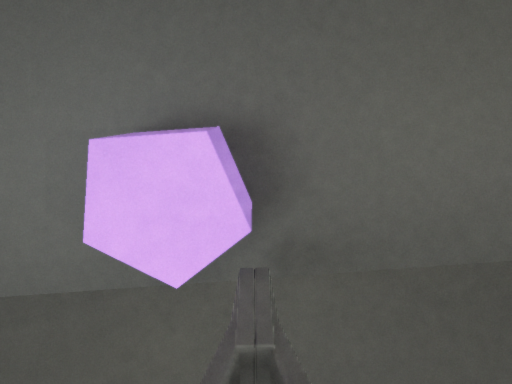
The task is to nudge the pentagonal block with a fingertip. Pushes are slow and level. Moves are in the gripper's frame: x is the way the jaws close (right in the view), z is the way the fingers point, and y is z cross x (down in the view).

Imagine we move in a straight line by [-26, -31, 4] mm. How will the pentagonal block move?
It slides along with almost no turn.
